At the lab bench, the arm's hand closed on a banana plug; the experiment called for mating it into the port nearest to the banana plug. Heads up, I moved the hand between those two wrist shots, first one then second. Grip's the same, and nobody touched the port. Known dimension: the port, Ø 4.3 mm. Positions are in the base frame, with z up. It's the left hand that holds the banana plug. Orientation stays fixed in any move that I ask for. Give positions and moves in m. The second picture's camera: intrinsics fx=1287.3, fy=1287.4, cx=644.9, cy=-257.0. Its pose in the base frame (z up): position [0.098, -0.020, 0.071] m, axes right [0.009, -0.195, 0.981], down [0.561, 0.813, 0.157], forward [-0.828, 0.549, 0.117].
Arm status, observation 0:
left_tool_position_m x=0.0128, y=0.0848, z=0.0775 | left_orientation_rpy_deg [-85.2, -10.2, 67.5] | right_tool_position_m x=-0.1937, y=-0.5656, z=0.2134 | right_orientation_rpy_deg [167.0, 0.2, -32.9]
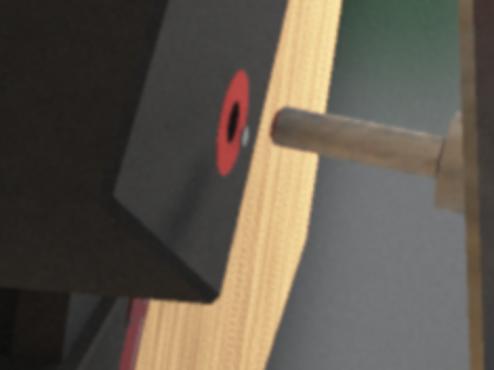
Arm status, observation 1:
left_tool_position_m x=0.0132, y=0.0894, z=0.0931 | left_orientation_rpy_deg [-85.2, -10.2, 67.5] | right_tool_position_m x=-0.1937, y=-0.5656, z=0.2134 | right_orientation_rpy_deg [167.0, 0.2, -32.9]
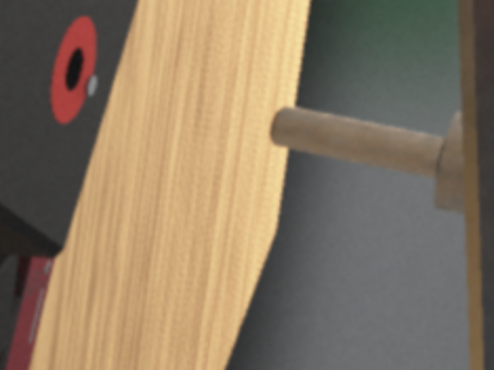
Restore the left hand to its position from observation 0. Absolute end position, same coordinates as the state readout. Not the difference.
x=0.0128, y=0.0848, z=0.0775

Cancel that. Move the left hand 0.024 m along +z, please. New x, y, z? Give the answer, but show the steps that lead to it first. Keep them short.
Now at x=0.0132, y=0.0894, z=0.0931
Move by x=0.0000, y=0.0000, z=0.0240
x: 0.0132 + 0.0000 = 0.0132
y: 0.0894 + 0.0000 = 0.0894
z: 0.0931 + 0.0240 = 0.1171
=> x=0.0132, y=0.0894, z=0.1171

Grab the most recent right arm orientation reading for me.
[167.0, 0.2, -32.9]
